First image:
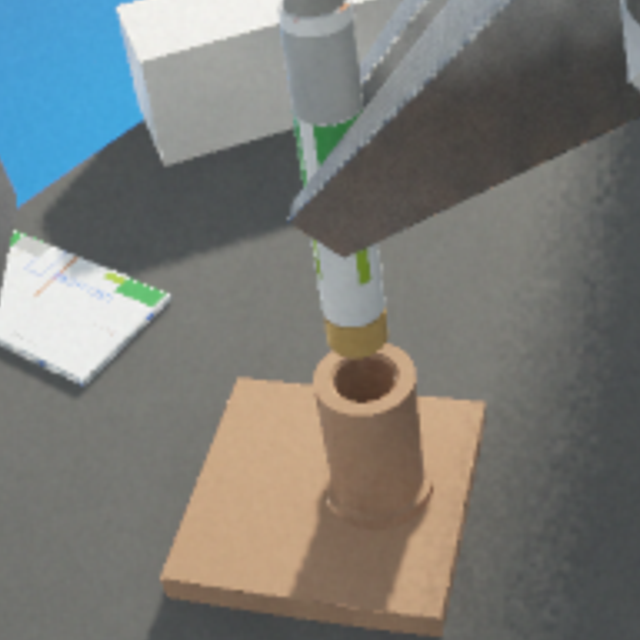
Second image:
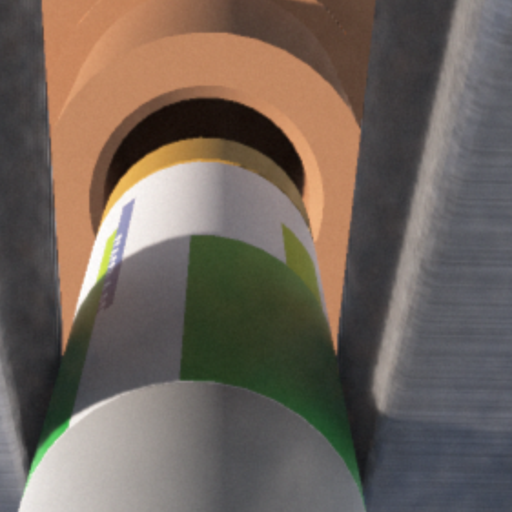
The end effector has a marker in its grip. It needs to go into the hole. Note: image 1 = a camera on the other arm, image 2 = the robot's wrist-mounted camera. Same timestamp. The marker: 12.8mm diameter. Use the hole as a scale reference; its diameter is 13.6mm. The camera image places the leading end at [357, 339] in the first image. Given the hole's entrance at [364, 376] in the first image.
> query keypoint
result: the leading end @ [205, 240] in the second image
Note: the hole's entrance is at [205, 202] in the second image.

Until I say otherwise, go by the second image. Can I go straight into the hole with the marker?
Yes. It's lined up and straight, so push it straight in.
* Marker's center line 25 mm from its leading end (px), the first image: [346, 248]
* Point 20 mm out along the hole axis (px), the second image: [204, 265]
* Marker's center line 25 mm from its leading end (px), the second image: [201, 336]
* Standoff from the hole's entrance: 11 mm
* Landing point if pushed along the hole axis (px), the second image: [206, 207]
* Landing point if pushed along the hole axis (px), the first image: [363, 376]
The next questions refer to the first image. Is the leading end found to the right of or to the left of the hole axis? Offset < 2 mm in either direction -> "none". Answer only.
none
